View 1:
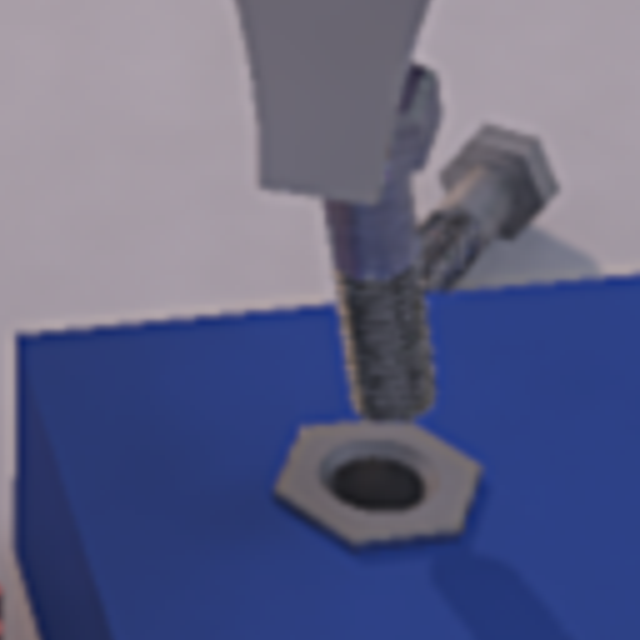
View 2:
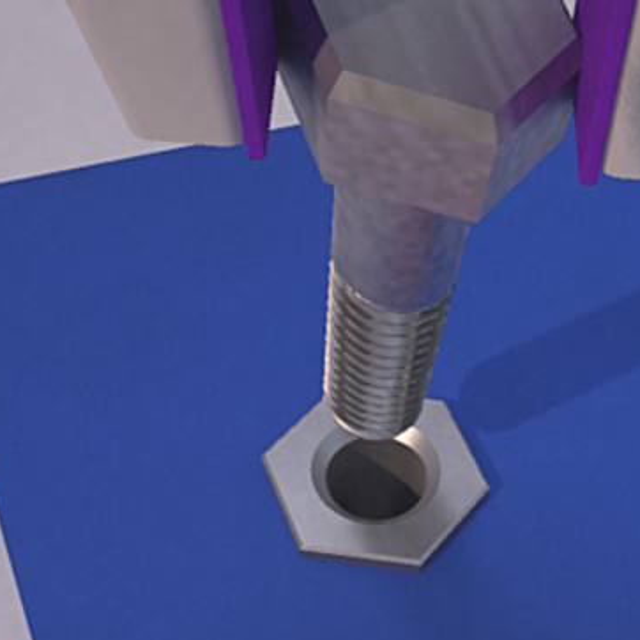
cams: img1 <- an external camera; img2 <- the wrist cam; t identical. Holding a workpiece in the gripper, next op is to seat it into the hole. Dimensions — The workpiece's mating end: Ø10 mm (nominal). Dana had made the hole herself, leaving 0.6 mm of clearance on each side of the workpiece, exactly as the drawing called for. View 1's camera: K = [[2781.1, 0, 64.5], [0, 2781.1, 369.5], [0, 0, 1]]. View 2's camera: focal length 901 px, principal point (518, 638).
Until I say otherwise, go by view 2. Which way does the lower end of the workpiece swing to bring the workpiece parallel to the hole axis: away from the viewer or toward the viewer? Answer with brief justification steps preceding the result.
Lower end at (373, 397)
30 mm back along its center line: (408, 174)
If it were straight, that would be at (358, 110)
The difference has a component of 54.4 px toward the viewer
At about 10.11 px/mm, that's 54.4 / 10.11 = 5.4 mm
Its tail end leans asin(5.4 / 30) = 10° that way, so its lower end points away from the viewer
Final answer: toward
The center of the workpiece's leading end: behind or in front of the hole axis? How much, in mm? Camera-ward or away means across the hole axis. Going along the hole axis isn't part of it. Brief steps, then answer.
View 2: lower end at (373, 397), hole at (376, 469)
View 1: lower end at (394, 399), hole at (379, 475)
Let g be the gap along the axis, d the offset away from view 2's camera, and s the offset to the right in view 2
s ≈ 0.1 mm
In view 2 it looks 7.0 mm out along the axis: 0.57 g + 0.82 d = 7.0
In view 1 it looks 8.8 mm out along the axis: 0.8 g + 0.02 d - 0.61 s = 8.8
Solving: g = 11.1 mm, d = 0.9 mm
Final answer: 0.9 mm behind
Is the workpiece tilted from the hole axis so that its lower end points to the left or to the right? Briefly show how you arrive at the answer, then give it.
Lower end at (373, 397)
30 mm back along its center line: (408, 174)
If it were straight, that would be at (358, 110)
The difference has a component of 46.3 px to the right
At about 14.8 px/mm, that's 46.3 / 14.8 = 3.1 mm
Its tail end leans asin(3.1 / 30) = 6° that way, so its lower end points to the left
Final answer: left
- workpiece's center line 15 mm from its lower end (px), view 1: (381, 297)
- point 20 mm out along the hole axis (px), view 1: (394, 333)
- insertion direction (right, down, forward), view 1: [-0.02, 0.81, 0.58]
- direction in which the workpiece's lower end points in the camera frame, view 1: [0.17, 0.75, 0.64]
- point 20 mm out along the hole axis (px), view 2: (369, 338)
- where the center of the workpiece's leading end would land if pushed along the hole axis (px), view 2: (377, 463)
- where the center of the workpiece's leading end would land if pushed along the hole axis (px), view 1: (385, 476)
